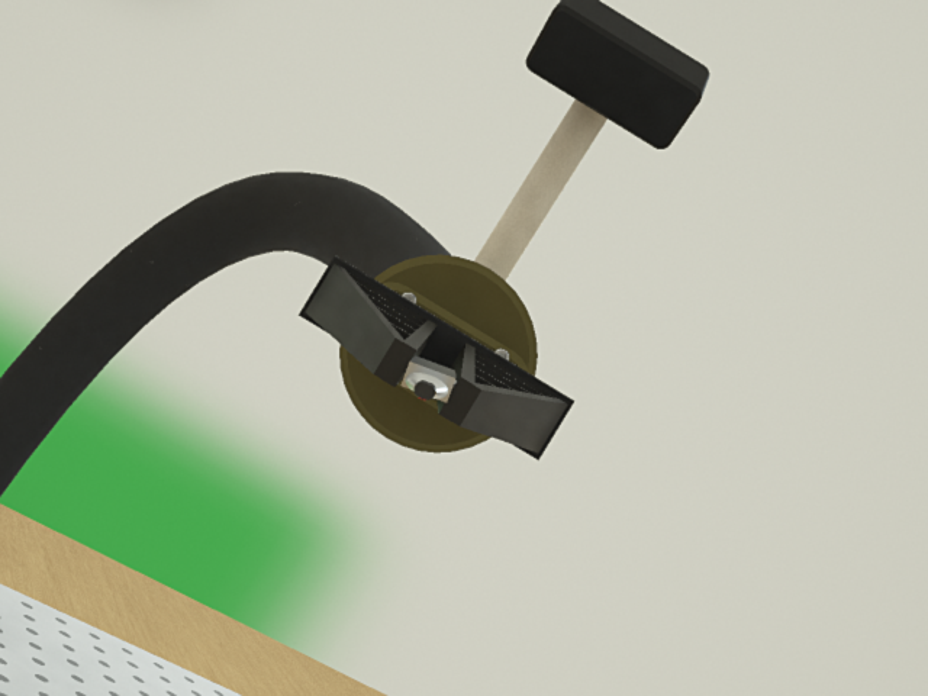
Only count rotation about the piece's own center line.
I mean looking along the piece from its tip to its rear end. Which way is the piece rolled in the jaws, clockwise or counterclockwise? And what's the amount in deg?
10.9° counterclockwise

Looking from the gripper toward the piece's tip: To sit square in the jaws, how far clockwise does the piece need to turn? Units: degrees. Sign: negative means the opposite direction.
-10.9
